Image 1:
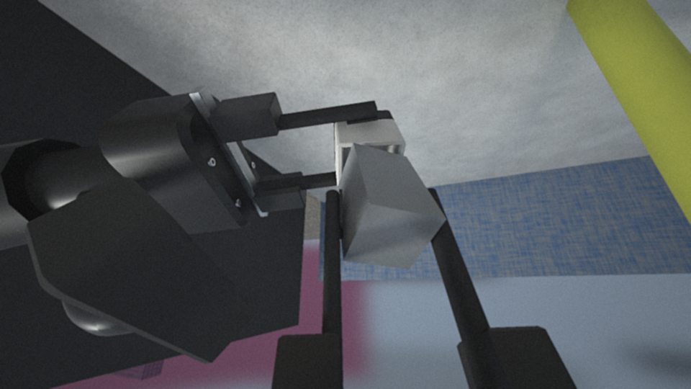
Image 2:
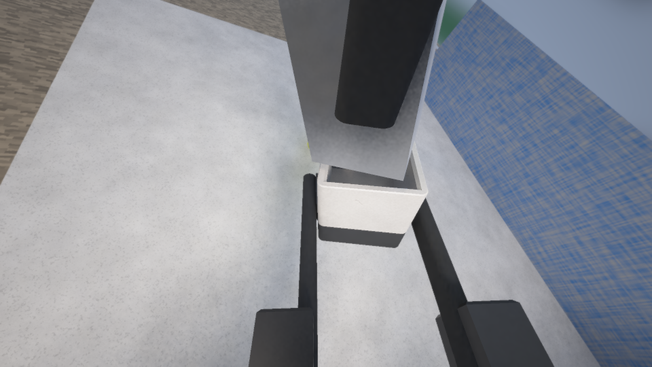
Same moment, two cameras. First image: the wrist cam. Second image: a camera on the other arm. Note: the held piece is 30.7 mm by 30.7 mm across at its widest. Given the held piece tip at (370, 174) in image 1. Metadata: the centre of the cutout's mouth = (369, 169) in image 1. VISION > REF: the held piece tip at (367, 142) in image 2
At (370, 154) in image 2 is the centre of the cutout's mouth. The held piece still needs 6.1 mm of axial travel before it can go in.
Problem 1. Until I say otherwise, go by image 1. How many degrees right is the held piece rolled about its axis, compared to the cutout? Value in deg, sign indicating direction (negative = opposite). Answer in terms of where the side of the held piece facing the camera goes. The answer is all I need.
18

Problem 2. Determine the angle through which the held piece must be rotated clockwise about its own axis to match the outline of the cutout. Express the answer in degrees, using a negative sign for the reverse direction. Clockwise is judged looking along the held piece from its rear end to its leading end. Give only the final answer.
-18

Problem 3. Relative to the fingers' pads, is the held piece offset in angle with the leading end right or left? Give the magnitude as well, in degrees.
left, 3 degrees

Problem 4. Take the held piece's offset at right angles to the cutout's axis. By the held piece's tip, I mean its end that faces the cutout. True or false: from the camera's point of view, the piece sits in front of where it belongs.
True

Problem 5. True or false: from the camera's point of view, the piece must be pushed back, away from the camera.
True

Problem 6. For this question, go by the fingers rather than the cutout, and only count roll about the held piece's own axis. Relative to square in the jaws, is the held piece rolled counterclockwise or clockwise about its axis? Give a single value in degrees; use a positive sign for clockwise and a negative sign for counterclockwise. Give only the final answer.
17

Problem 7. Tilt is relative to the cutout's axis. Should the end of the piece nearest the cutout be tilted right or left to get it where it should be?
right

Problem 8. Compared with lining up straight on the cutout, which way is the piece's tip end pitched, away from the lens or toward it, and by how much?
Away from the lens, 7°

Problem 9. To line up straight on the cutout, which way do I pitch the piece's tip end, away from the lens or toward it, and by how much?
Toward the lens, 7°

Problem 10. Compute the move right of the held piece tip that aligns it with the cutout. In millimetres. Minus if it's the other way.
0.4

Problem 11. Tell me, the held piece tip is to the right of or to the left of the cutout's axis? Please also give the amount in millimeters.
left, 0.4 mm
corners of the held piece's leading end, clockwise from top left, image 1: (353, 142), (406, 156), (384, 200), (336, 190)
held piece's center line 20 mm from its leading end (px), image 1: (377, 195)
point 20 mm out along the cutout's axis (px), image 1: (375, 193)
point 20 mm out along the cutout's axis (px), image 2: (380, 106)
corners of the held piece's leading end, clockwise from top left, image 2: (343, 115), (418, 125), (403, 180), (312, 161)
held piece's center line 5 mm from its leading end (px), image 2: (368, 130)
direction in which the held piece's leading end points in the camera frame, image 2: [0.11, 0.68, 0.73]
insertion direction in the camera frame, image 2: [-0.02, 0.67, 0.74]
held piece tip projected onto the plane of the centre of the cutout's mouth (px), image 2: (365, 155)
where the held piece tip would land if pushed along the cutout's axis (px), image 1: (368, 167)
